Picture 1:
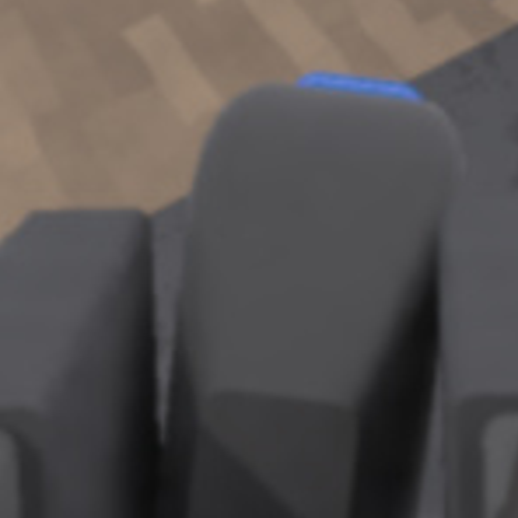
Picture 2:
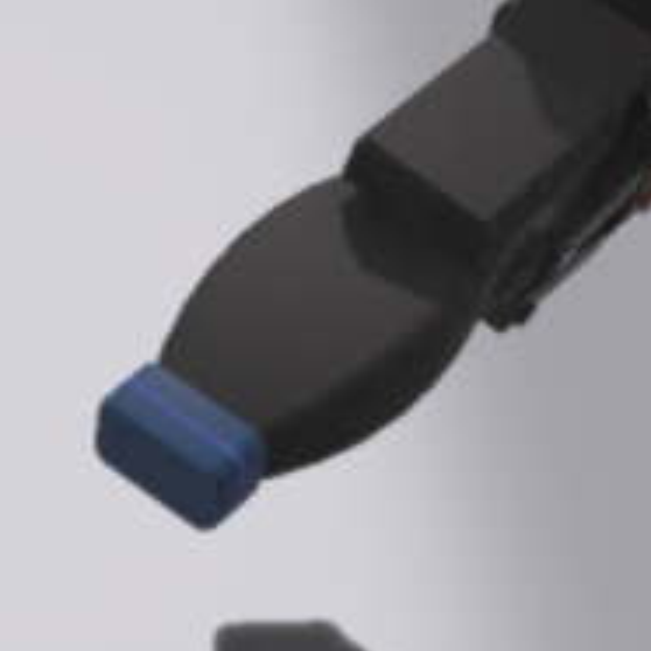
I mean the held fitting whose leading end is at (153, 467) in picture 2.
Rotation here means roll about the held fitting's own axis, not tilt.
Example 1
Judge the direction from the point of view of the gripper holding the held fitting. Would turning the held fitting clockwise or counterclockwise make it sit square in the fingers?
counterclockwise
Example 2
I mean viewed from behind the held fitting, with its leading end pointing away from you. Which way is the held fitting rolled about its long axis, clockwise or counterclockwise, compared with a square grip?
clockwise
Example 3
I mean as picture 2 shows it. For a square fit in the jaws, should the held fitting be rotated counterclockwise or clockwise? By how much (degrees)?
clockwise, 9°
